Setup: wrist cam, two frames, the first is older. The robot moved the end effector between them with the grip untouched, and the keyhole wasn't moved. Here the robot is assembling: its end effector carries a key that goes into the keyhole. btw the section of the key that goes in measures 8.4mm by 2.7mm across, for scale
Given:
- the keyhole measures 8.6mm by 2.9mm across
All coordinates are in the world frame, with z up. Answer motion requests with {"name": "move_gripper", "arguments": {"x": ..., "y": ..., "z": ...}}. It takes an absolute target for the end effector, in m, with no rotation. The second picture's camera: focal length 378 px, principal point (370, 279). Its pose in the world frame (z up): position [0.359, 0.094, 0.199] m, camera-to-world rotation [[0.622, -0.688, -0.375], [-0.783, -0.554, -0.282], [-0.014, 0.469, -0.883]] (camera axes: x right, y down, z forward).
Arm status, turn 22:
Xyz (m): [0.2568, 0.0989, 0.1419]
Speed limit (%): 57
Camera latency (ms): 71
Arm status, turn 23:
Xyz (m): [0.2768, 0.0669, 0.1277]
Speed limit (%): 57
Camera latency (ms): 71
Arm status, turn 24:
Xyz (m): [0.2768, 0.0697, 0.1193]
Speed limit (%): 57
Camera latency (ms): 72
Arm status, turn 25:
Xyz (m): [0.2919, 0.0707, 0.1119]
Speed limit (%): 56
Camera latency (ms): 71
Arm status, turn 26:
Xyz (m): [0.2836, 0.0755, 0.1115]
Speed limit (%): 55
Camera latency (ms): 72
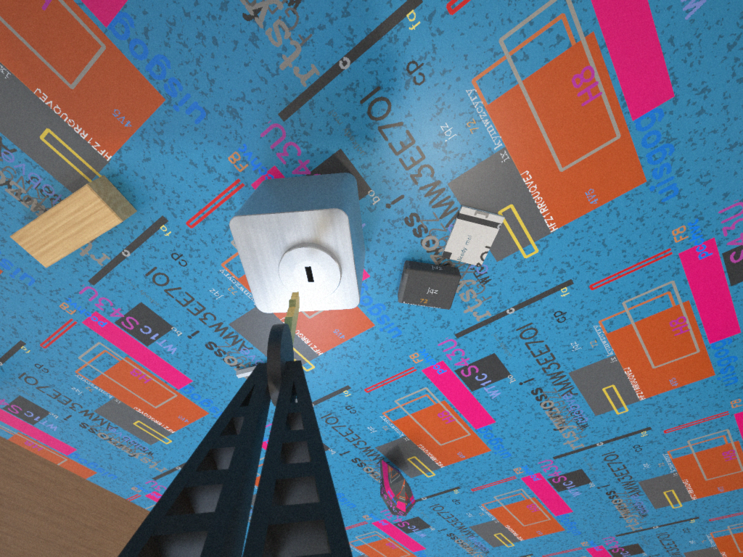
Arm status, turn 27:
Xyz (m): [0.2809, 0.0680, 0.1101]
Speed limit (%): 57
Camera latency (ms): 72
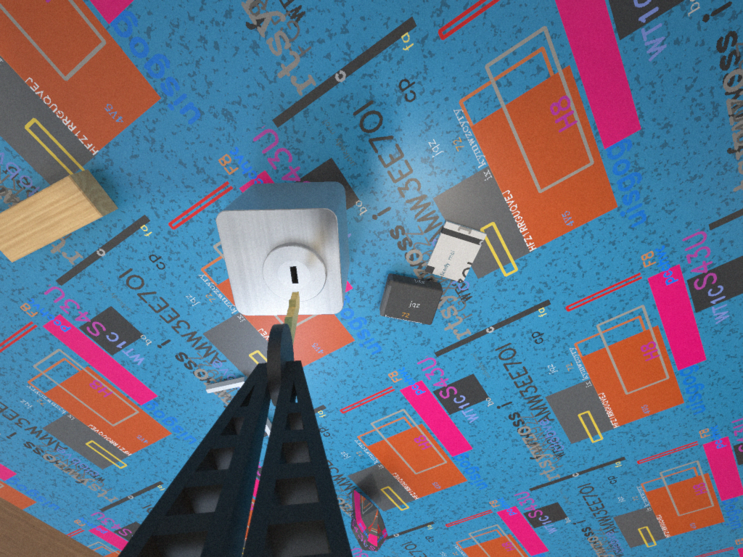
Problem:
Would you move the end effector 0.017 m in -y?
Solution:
{"name": "move_gripper", "arguments": {"x": 0.2809, "y": 0.0510, "z": 0.1101}}
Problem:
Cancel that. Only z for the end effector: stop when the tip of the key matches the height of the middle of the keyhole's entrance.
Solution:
{"name": "move_gripper", "arguments": {"x": 0.2809, "y": 0.0680, "z": 0.0952}}
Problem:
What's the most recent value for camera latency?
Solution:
72 ms
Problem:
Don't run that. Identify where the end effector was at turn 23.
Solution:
[0.2768, 0.0669, 0.1277]
